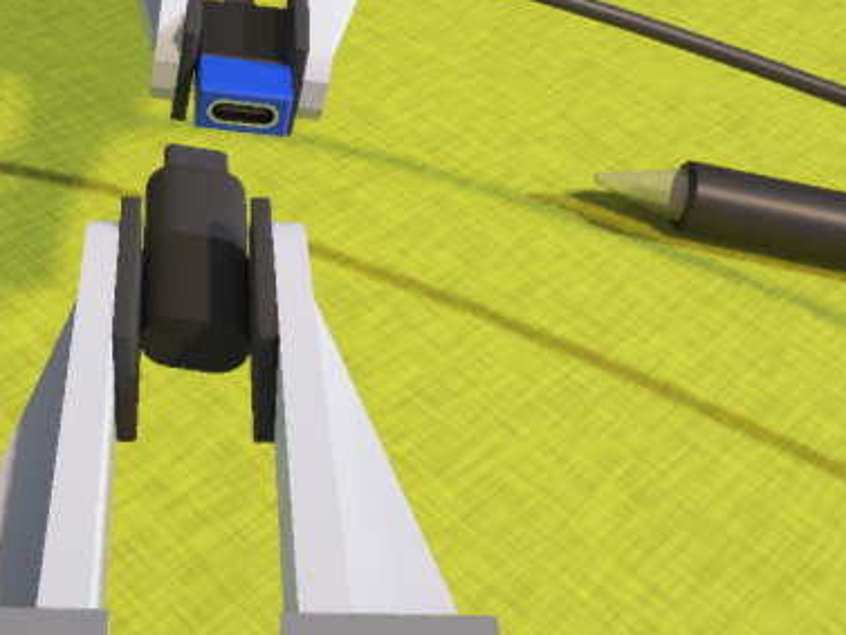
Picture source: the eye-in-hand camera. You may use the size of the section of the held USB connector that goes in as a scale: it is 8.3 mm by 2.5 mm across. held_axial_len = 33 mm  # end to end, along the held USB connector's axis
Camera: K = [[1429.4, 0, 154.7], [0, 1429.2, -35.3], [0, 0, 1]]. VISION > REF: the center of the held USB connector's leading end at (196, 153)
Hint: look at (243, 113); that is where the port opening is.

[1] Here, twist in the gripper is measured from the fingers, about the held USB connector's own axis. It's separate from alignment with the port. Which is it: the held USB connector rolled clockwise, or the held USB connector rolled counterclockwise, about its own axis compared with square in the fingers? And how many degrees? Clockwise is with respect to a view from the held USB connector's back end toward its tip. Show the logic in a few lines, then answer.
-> Across its tip, its midline runs from (164, 148) to (227, 158)
Square in the fingers, that would run from (163, 153) to (228, 154)
So it's rolled about 11° clockwise
Answer: clockwise, 11°
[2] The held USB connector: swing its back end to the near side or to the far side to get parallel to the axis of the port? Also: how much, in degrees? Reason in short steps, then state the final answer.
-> Tip at (196, 153)
30 mm back along its center line: (195, 322)
If it were straight, that would be at (195, 322)
The difference has a component of 0.0 px to the far side
At about 6.75 px/mm, that's 0.0 / 6.75 = 0.0 mm
Its back end leans asin(0.0 / 30) = 0° that way
Answer: 0°
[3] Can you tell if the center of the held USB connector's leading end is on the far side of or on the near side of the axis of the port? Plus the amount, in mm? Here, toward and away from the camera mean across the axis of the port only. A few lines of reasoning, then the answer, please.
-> Tip at (196, 153), port at (243, 113)
Gap along the axis ≈ 14.7 mm
Pushed straight in, it lands at (196, 87)
Its miss has a component of 26.9 px to the near side
Scale that way ≈ 5.95 px/mm
Offset = 26.9 / 5.95 = 4.5 mm
Answer: near side, 4.5 mm
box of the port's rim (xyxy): [211, 102, 275, 124]
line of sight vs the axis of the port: 36°
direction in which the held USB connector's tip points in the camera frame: [0.03, -0.50, 0.86]
